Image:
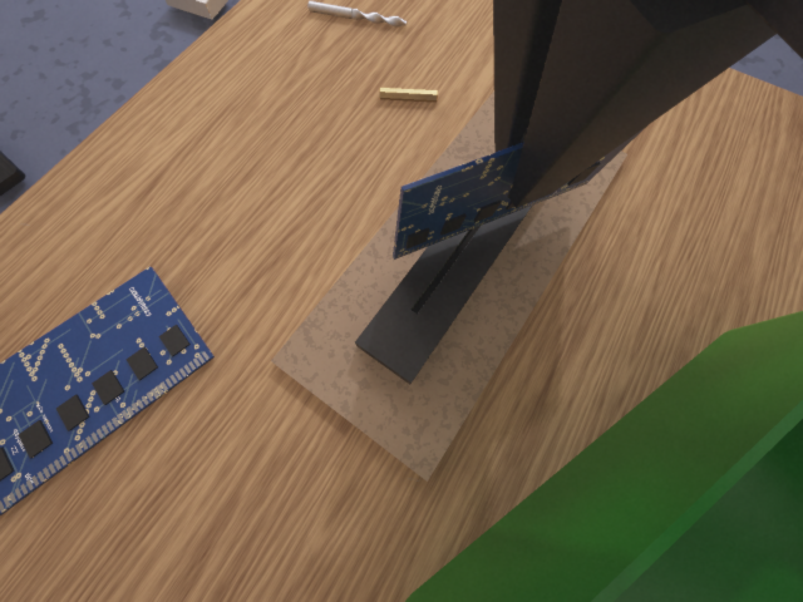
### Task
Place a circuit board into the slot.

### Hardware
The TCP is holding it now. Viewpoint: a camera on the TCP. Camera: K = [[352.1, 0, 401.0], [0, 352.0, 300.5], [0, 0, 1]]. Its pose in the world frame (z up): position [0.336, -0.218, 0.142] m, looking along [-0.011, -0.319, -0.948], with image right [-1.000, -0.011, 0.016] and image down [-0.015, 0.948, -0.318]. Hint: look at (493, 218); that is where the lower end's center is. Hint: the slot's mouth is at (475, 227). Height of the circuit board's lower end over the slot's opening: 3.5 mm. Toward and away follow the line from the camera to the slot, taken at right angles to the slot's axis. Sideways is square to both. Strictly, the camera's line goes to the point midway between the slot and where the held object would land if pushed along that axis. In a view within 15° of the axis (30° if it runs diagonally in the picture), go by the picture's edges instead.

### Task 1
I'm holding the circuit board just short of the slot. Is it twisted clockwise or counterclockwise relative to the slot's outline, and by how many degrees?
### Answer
Clockwise, 31 degrees.

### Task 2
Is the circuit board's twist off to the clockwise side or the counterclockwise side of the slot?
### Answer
clockwise

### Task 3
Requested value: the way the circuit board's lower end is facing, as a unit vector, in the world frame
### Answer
[0.05, -0.10, -0.99]

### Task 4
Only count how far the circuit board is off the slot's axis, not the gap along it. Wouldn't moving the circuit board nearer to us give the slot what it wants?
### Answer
Yes

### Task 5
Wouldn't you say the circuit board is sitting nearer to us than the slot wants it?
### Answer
No

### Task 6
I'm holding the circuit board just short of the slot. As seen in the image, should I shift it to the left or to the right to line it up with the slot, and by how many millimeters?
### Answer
To the left, 5 mm

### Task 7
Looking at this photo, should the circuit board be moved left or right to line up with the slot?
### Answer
It should be moved left.

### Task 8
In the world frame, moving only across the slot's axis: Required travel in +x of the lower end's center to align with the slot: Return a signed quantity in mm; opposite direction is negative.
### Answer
7

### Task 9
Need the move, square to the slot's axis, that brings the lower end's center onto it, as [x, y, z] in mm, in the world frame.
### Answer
[6.6, 1.9, 0.0]

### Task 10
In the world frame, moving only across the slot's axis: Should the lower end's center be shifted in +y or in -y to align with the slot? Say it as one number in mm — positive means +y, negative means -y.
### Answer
2

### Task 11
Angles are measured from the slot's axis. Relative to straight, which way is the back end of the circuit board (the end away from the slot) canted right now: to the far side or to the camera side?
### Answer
Camera side

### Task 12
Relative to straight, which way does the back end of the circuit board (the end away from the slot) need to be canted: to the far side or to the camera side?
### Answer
Far side

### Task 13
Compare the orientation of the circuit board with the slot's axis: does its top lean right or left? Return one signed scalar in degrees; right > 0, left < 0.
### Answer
5

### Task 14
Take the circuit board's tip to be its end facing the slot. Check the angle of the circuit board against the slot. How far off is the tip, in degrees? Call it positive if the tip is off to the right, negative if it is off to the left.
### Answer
-5°
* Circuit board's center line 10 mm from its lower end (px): (501, 207)
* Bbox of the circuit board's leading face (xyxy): [397, 183, 581, 258]
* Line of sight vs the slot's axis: 33°
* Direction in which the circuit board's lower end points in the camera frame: [-0.07, 0.22, 0.97]
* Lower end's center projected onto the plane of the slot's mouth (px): (491, 223)
